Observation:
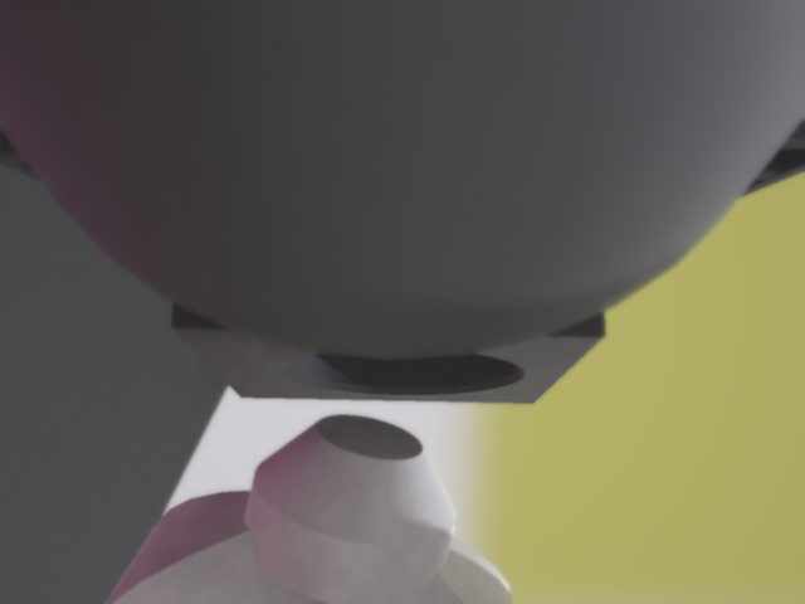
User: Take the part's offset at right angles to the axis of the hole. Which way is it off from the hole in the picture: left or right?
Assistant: Left

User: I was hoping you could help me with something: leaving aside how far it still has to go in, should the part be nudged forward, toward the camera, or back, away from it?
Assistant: back

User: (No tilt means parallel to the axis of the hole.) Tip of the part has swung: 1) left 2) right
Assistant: 2

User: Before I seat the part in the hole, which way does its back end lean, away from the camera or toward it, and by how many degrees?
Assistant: Away from the camera, by 28 degrees.

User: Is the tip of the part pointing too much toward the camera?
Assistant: Yes

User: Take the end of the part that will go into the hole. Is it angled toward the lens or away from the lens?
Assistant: Toward the lens
